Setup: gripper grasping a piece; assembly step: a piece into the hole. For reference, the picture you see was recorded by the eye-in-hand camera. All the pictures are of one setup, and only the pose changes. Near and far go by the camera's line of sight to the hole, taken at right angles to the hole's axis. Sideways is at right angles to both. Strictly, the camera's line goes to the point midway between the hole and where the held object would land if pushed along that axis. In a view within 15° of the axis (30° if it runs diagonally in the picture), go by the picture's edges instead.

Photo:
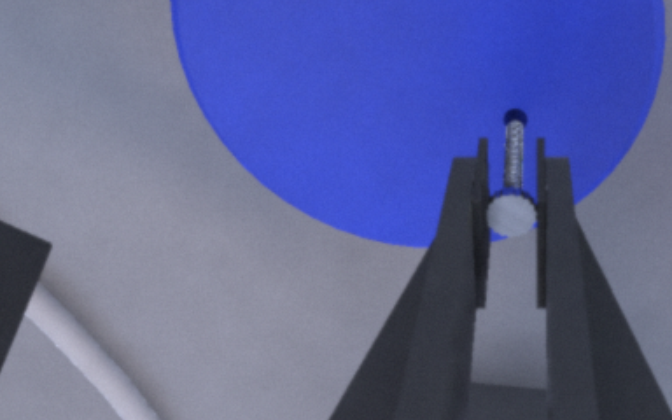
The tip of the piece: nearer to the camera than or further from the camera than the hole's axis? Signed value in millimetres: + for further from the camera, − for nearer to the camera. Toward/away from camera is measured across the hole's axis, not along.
0
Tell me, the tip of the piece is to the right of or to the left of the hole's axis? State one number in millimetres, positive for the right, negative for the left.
0
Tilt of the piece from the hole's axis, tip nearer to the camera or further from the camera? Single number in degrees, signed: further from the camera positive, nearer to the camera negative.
0
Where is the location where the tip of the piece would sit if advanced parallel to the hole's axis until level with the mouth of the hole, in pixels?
(515, 119)

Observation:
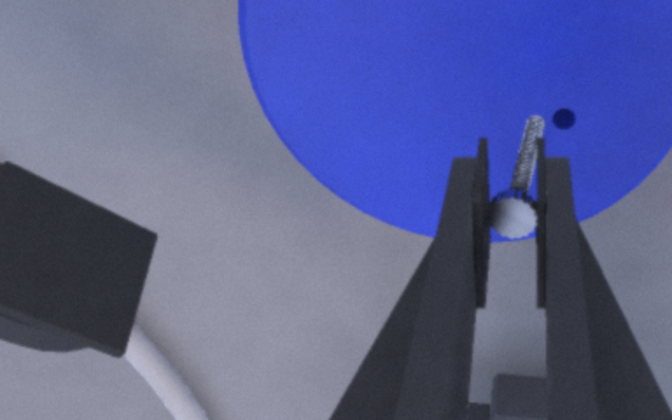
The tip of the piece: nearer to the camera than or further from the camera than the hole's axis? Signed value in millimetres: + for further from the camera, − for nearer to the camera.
-4
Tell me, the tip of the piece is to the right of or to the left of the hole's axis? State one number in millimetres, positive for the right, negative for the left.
-5
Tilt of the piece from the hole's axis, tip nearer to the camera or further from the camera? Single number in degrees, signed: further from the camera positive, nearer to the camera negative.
-3
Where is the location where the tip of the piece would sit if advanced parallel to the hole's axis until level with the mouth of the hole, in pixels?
(535, 99)

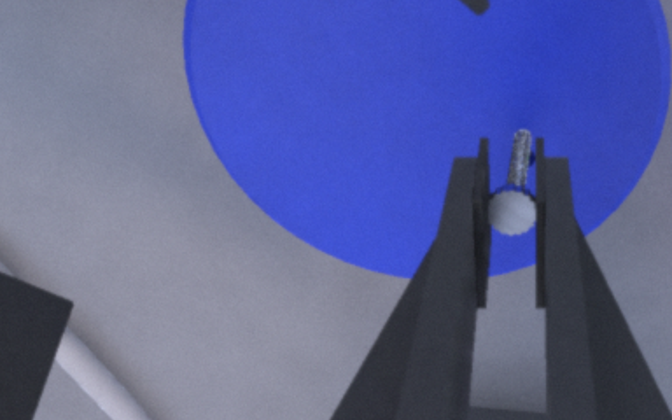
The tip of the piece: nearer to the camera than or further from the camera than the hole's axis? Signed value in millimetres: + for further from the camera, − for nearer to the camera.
-5
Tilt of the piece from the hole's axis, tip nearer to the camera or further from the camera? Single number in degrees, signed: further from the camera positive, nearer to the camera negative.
4
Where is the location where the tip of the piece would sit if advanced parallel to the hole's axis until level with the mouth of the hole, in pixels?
(523, 132)

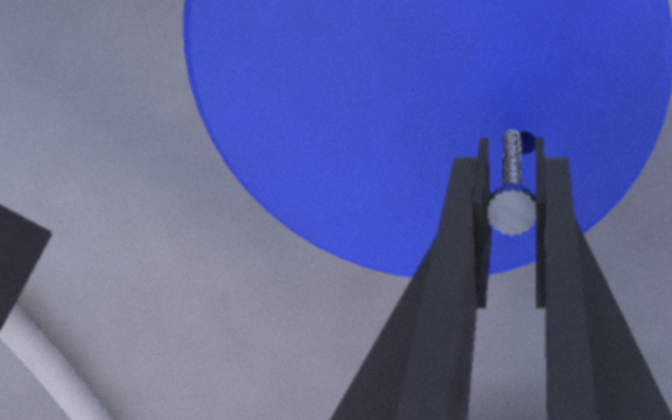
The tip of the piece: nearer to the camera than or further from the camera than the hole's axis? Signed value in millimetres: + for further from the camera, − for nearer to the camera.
-1
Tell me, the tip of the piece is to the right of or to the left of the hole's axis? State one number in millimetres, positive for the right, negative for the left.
-2
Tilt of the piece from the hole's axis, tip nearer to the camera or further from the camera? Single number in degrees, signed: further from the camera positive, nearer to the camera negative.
-1
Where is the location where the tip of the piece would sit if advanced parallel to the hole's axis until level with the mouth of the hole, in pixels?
(511, 136)

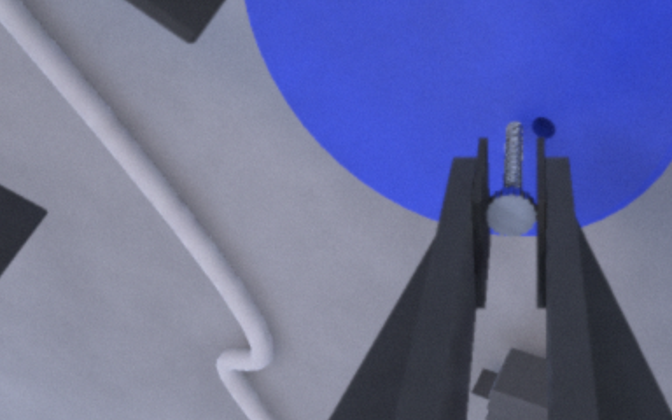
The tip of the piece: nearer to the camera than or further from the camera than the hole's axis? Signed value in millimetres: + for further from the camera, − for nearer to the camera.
2
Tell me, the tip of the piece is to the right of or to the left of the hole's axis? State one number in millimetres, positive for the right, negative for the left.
-4
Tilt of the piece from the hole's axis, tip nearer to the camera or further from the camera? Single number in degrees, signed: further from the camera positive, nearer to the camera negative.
14
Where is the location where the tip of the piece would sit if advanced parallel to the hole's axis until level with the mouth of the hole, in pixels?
(517, 123)

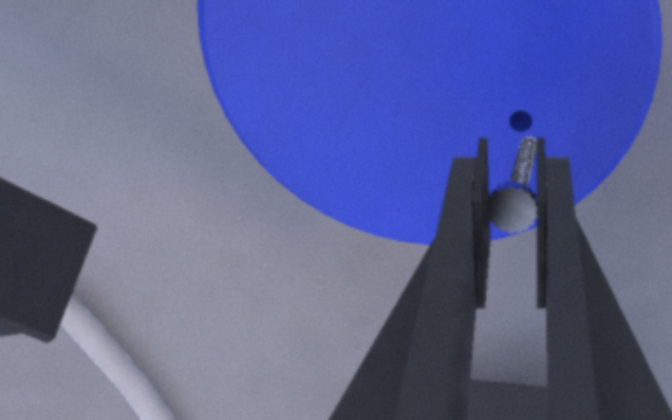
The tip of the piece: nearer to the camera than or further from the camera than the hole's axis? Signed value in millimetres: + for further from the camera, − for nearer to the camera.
-1
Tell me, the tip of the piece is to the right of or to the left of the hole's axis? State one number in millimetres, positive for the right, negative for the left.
2
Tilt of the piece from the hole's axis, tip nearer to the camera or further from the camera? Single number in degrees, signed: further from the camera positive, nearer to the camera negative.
6
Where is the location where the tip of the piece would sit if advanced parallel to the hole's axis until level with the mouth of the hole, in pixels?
(529, 117)

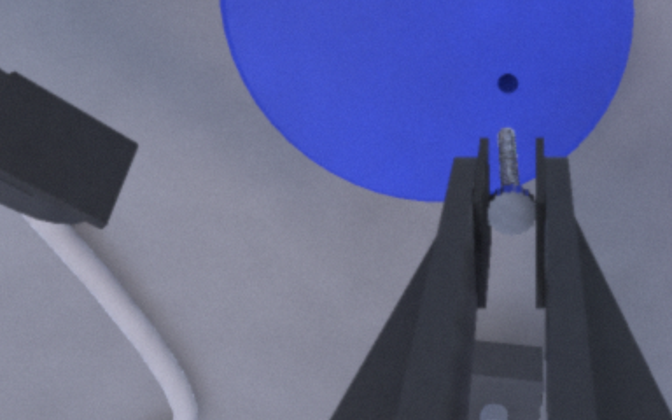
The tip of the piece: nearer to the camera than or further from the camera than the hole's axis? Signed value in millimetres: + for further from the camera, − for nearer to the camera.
-2
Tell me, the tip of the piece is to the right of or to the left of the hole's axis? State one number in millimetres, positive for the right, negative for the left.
0
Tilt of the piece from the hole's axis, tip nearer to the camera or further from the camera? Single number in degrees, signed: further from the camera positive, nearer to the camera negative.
0
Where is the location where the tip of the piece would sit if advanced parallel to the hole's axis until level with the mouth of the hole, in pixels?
(510, 75)

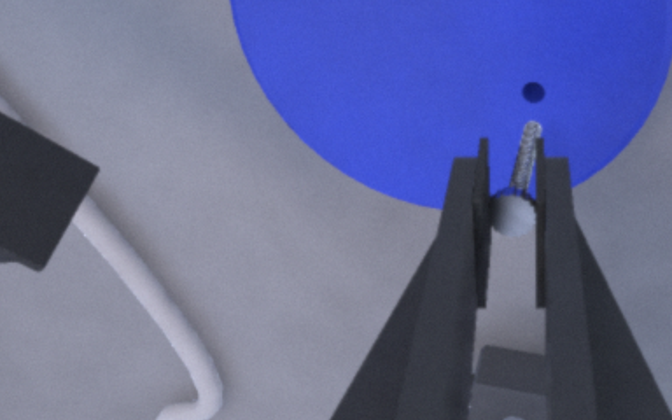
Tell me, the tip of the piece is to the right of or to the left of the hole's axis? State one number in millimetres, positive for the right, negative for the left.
2
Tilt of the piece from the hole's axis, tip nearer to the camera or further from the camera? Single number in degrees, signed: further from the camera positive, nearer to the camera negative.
0
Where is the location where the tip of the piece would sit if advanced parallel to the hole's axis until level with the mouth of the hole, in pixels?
(541, 93)
